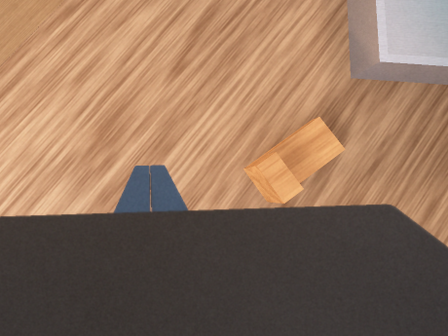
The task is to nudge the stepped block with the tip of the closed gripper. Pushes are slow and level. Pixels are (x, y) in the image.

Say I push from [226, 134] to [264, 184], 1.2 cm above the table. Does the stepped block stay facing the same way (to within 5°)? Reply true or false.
false
